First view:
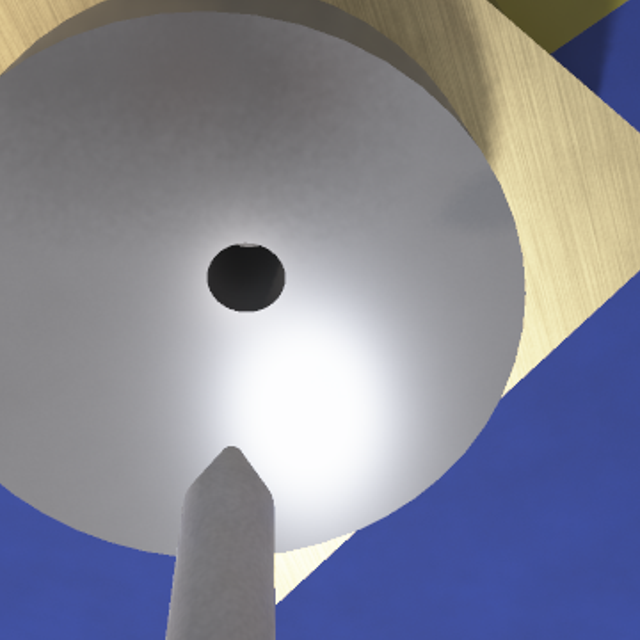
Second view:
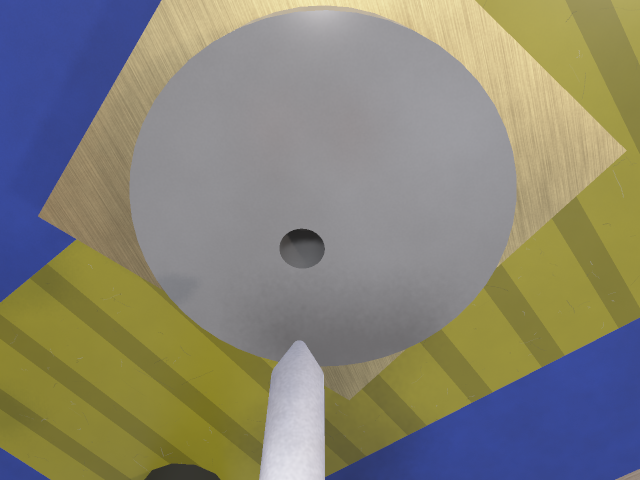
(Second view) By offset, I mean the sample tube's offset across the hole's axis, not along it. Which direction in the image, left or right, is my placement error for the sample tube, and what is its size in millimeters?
Right, 0.9 mm
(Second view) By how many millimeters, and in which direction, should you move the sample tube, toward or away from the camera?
1.1 mm away from the camera
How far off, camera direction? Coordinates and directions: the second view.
1.1 mm too close to the camera.
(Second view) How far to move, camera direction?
1.1 mm away from the camera.
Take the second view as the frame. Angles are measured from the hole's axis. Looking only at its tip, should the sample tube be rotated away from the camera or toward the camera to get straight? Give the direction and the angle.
Away from the camera, 2°
